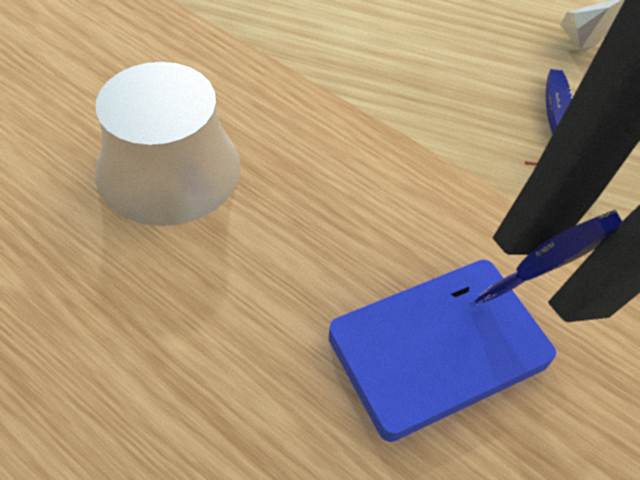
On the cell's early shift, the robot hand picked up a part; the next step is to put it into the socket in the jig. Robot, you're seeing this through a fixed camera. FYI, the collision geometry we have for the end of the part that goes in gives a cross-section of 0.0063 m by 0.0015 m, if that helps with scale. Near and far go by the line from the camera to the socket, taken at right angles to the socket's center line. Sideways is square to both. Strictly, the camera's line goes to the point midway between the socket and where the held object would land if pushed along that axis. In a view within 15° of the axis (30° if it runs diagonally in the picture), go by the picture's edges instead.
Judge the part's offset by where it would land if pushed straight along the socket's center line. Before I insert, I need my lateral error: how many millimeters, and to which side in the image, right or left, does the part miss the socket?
5.6 mm, right

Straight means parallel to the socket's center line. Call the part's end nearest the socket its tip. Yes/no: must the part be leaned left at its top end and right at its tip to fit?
yes

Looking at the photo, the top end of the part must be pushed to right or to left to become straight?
left

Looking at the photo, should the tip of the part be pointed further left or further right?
It should be pointed further right.

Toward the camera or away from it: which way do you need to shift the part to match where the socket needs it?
Away

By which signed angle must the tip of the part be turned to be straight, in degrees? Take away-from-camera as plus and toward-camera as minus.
-12°

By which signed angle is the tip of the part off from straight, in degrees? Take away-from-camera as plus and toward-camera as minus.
+12°

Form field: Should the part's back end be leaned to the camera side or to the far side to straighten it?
The back end should be leaned 12° to the far side.
